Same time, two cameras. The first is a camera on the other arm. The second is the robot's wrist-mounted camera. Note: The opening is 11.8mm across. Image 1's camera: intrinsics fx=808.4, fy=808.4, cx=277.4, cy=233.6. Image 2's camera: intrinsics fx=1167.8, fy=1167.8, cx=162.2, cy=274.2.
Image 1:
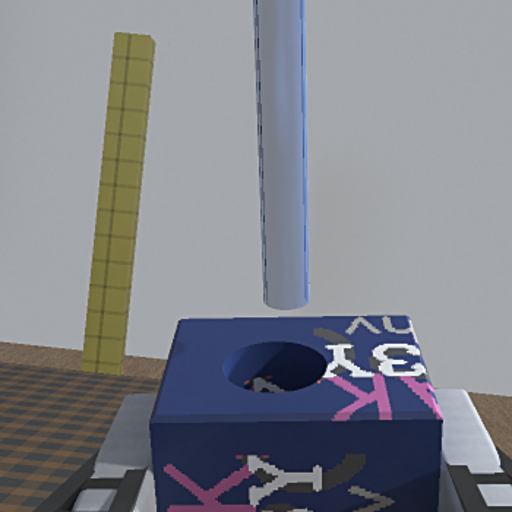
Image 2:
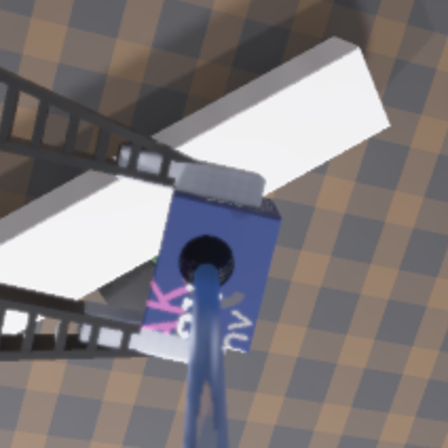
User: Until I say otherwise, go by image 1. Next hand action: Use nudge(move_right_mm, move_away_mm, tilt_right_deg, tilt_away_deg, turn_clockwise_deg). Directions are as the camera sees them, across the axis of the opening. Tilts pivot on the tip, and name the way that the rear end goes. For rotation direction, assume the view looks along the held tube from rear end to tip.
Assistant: nudge(-1.4, -0.4, 0, 0, 0)
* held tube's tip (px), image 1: (286, 300)
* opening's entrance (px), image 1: (274, 365)
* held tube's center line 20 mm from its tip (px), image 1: (281, 119)
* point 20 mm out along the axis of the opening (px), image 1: (270, 195)
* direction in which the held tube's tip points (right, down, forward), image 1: [0.03, 0.94, 0.34]
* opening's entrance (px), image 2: (206, 262)
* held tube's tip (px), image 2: (206, 275)
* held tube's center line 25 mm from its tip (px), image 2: (206, 298)
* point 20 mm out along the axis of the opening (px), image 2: (206, 278)
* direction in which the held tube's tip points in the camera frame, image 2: [0.04, -0.16, 0.99]
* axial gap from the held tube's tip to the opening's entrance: 7.8 mm
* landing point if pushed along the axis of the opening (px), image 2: (206, 269)
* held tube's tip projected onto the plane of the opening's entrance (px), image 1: (287, 363)
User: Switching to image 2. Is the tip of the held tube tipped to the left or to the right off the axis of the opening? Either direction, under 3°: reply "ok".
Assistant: ok
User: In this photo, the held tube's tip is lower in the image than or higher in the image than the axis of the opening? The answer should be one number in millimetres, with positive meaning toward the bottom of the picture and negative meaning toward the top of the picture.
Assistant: +1.5
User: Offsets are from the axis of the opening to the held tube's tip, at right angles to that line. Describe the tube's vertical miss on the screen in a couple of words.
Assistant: Too far down
